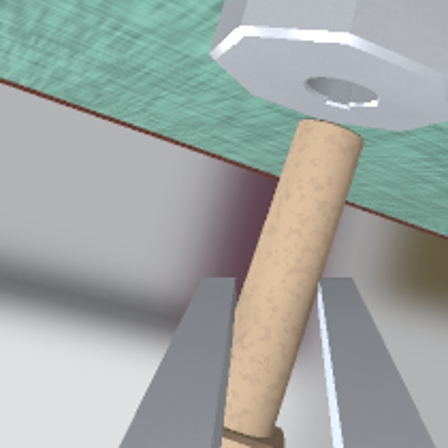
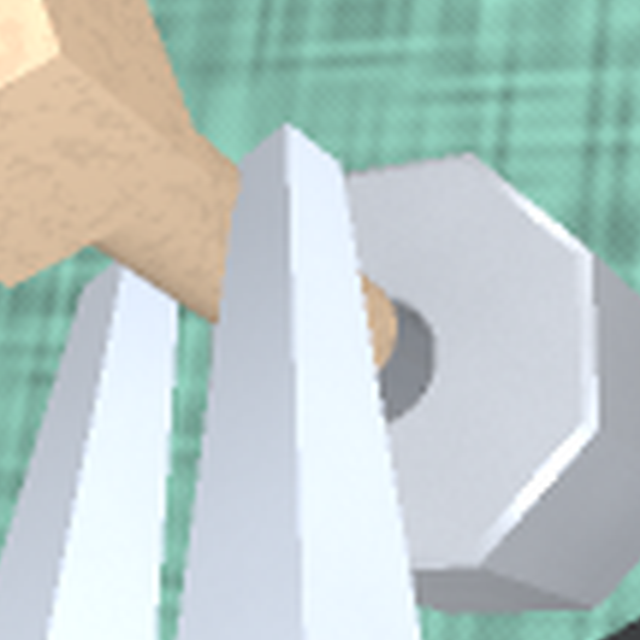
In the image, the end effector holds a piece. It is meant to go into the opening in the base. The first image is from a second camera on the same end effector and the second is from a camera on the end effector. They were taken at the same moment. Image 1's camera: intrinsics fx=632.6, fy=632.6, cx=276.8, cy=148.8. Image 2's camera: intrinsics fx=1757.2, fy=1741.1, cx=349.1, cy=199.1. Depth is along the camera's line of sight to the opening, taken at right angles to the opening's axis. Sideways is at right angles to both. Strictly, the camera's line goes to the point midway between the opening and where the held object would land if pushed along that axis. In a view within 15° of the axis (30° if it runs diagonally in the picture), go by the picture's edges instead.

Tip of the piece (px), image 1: (331, 131)
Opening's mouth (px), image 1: (341, 92)
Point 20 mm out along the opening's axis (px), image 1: (318, 185)
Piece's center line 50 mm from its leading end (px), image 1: (252, 373)
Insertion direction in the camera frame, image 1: [0.25, -0.95, 0.20]
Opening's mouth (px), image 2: (373, 360)
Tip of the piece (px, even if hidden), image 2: (340, 334)
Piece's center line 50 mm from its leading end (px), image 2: (134, 180)
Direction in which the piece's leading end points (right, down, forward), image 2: [0.36, 0.34, 0.87]
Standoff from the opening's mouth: 8 mm
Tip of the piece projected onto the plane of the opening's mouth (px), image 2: (369, 350)
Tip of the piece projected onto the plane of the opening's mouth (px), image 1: (340, 94)
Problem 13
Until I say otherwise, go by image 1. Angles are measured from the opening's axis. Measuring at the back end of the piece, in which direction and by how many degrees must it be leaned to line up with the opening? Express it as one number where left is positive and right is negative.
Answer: -4°
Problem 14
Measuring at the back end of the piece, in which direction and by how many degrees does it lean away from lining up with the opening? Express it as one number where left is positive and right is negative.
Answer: +4°
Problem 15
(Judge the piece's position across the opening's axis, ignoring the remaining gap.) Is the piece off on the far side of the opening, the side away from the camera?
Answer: Yes
